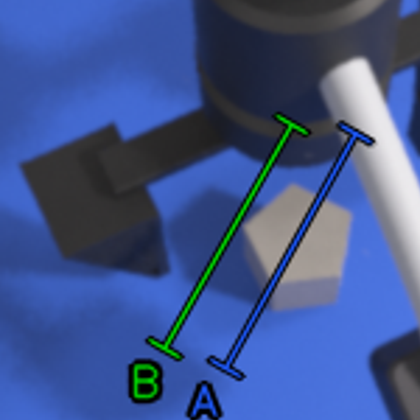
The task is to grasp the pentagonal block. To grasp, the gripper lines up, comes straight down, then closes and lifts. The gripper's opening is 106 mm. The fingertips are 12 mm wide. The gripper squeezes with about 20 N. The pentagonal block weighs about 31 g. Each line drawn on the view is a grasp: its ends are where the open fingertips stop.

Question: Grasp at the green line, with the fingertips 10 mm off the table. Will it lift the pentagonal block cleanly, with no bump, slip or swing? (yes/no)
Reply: no
